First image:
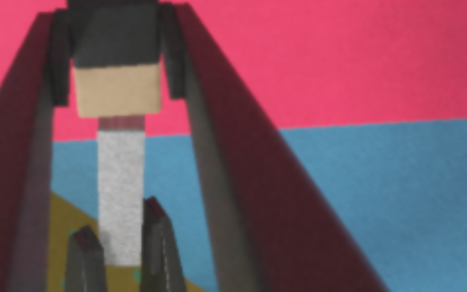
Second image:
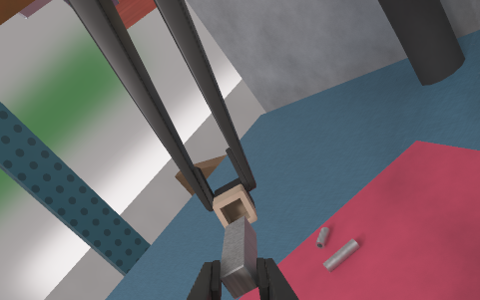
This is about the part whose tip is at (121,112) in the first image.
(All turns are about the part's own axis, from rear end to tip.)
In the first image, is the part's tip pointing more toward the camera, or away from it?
toward
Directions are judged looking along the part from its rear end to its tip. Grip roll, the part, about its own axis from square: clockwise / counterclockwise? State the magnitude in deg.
counterclockwise, 29°
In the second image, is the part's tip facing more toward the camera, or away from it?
away
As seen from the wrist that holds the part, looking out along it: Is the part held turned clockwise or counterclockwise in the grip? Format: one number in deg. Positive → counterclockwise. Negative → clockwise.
29
